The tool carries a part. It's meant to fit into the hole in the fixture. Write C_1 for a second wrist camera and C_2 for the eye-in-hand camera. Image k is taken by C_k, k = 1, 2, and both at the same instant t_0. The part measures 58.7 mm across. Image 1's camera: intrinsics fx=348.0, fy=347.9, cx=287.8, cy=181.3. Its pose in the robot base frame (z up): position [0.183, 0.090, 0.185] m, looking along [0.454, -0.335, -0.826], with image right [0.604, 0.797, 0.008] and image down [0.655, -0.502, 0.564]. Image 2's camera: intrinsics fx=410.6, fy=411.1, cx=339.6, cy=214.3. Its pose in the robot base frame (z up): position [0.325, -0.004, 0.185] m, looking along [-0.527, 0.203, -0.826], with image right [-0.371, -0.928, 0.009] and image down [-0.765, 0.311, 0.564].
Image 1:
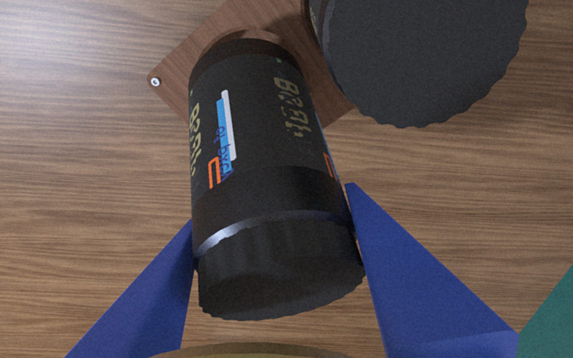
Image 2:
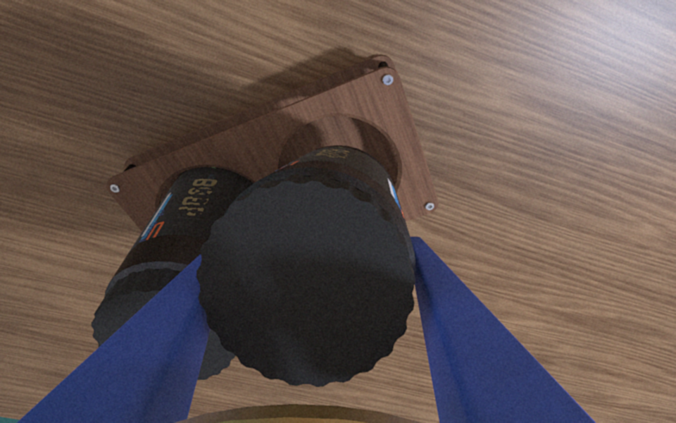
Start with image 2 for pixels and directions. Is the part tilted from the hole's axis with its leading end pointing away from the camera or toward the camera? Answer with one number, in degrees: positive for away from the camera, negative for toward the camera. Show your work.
If it were straight, the part would be seen about 33° from end-on
It's seen about 13° from end-on
Its rear end leans 33 - 13 = 20° toward the camera, so its leading end points away from the camera
Final answer: 20
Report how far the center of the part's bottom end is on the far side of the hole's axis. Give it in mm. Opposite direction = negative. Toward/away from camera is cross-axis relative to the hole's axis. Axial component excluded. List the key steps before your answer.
Image 2: leading end at (338, 203), hole at (338, 174)
Image 1: leading end at (247, 88), hole at (254, 90)
Let g be the gap along the axis, d the offset away from image 2's camera, and s the offset to the right in image 2
s ≈ 0.2 mm
In image 2 it looks 14.3 mm out along the axis: 0.48 g + 0.88 d = 14.3
In image 1 it looks 0.1 mm out along the axis: 0.35 g - 0.81 d + 0.47 s = 0.1
Solving: g = 16.6 mm, d = 7.2 mm
Final answer: 7.2
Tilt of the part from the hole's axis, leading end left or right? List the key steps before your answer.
Leading end at (338, 203)
50 mm back along its center line: (328, 229)
If it were straight, that would be at (339, 270)
The difference has a component of 10.5 px left
At about 2.52 px/mm, that's 10.5 / 2.52 = 4.2 mm
Its rear end leans asin(4.2 / 50) = 5° that way, so its leading end points right
Final answer: Right
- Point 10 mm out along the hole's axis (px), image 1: (253, 96)
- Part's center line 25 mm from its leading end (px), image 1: (253, 122)
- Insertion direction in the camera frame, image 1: [-0.01, -0.56, 0.83]
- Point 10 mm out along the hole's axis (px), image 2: (338, 184)
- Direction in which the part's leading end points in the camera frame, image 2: [0.08, -0.23, 0.97]
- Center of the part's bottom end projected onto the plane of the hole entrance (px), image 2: (338, 186)
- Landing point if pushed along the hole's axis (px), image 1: (249, 78)
